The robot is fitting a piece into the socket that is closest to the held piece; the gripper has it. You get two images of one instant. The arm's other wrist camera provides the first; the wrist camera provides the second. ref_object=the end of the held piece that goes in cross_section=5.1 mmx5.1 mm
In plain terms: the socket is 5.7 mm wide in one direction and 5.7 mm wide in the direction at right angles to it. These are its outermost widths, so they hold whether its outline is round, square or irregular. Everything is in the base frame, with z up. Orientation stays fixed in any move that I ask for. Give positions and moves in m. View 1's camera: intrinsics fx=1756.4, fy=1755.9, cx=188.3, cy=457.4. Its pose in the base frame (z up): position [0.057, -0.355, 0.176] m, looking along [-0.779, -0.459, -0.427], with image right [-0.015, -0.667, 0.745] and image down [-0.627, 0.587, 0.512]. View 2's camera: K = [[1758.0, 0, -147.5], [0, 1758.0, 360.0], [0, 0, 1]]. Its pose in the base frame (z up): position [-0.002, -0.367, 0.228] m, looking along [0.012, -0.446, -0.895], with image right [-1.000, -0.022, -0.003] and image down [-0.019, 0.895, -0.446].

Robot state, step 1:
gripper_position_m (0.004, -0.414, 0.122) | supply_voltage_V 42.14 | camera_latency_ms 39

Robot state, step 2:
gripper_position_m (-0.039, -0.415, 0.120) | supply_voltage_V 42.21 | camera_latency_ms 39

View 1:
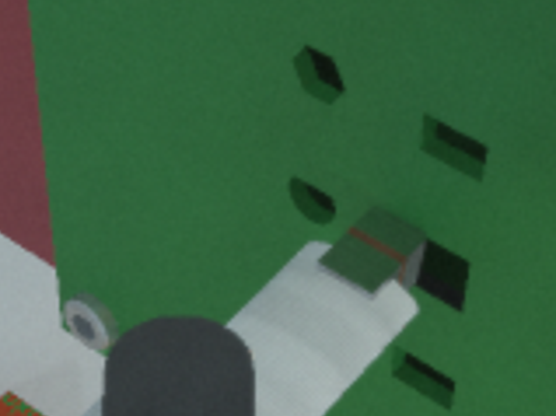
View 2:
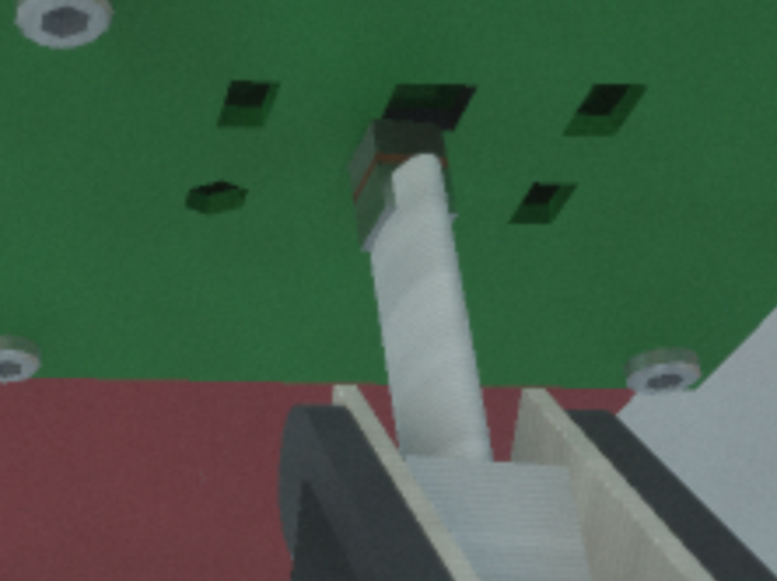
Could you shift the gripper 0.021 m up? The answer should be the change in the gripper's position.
(0.000, 0.000, 0.021)
